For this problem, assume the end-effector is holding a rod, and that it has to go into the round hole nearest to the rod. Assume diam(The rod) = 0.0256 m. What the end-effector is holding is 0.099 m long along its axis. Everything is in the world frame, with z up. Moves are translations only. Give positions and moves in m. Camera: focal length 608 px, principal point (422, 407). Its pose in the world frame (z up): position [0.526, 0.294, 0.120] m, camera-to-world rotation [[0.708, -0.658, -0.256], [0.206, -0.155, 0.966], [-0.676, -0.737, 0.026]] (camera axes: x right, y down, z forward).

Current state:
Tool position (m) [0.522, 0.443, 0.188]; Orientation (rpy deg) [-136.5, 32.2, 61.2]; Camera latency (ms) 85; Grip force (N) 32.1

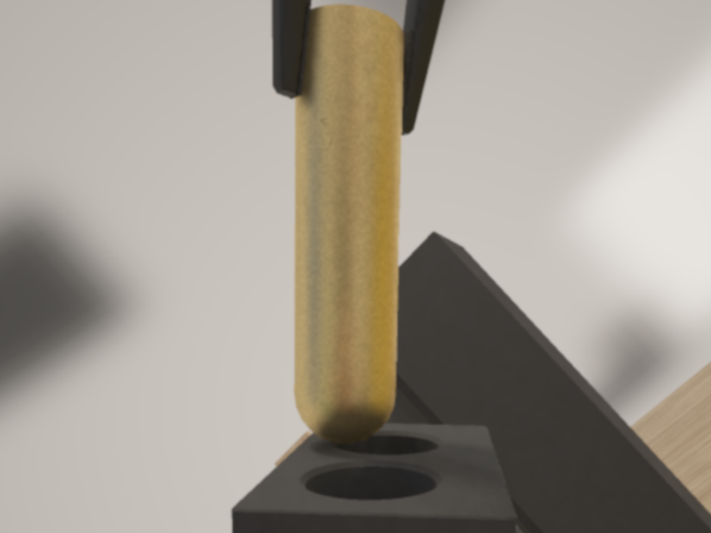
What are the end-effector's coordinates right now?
[0.522, 0.443, 0.188]
